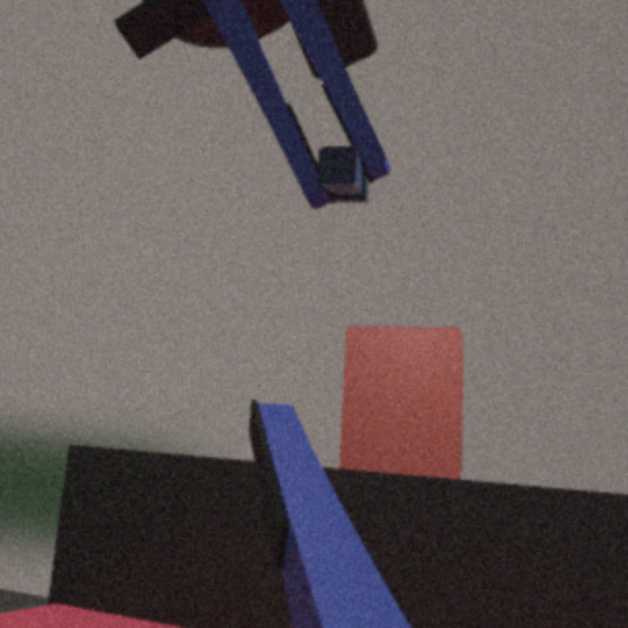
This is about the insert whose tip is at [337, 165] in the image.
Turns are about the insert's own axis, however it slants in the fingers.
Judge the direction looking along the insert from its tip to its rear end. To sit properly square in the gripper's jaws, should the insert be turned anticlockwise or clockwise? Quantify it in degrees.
anticlockwise, 27°
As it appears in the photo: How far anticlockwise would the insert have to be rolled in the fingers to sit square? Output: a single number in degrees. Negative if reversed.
27
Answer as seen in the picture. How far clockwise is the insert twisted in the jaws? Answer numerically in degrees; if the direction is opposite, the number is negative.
27
